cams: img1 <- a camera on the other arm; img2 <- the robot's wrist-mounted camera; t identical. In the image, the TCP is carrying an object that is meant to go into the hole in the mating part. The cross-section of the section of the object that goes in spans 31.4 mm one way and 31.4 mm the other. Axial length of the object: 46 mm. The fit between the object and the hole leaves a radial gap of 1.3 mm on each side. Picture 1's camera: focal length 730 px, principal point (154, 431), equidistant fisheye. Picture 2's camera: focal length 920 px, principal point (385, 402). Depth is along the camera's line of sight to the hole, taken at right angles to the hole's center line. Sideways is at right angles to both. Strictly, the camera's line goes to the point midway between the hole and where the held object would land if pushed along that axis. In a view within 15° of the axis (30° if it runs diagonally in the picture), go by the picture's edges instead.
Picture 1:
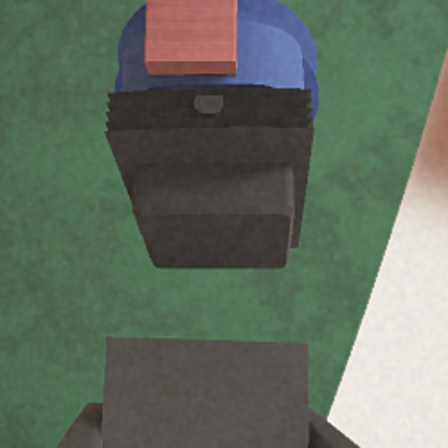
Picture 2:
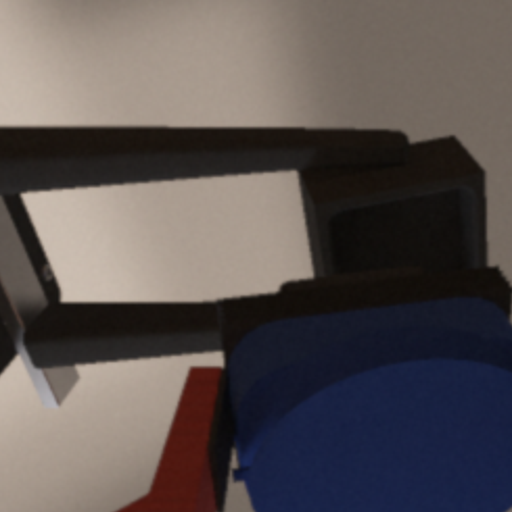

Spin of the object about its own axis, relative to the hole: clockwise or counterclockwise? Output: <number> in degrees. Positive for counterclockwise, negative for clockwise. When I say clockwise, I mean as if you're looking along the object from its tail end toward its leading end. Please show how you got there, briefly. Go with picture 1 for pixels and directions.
Across its leading end, its midline runs from (145, 244) to (287, 244)
Matched to the hole, that would run from (144, 241) to (287, 246)
So it's rolled about 6° clockwise
Answer: -6

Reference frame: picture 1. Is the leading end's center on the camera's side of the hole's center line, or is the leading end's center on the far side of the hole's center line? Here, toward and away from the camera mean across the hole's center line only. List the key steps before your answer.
Picture 1: leading end at (216, 243), hole at (204, 362)
Picture 2: leading end at (352, 332), hole at (407, 265)
Let g be the gap along the axis, d the offset away from picture 1's camera, and s the offset to the right in picture 1
s ≈ 2.0 mm
In picture 1 it looks 25.0 mm out along the axis: 0.97 g - 0.23 d = 25.0
In picture 2 it looks -17.9 mm across the axis (right is positive): 0.92 d - 0.39 s = -17.9
Solving: g = 21.4 mm, d = -18.6 mm
Answer: Camera's side
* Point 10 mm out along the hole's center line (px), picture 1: (205, 320)
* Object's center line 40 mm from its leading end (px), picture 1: (217, 86)
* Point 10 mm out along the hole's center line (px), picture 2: (418, 285)
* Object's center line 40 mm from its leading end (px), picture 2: (398, 444)
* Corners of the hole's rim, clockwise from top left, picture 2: (329, 215), (472, 187), (476, 310), (347, 338)
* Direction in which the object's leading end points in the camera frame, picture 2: [-0.24, -0.58, 0.78]
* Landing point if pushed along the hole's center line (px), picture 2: (332, 286)
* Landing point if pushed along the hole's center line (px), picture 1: (214, 341)
